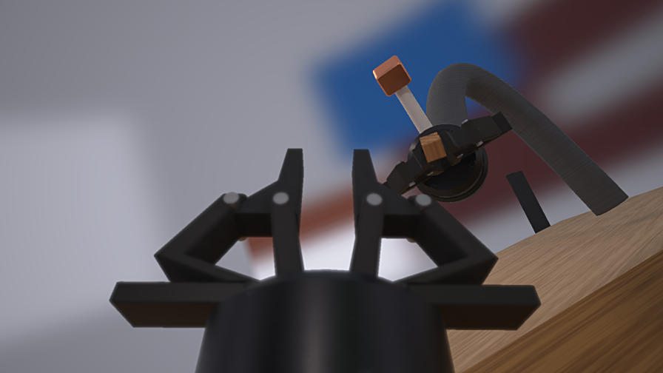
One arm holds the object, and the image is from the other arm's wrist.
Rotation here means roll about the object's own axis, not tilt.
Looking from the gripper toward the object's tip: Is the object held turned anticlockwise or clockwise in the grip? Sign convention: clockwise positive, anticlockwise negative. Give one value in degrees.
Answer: -13

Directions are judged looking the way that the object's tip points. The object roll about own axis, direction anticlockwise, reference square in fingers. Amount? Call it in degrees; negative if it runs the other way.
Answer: 13

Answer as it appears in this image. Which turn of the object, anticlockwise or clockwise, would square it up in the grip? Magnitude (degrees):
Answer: Anticlockwise, 13°

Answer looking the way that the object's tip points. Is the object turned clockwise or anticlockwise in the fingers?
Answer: Anticlockwise
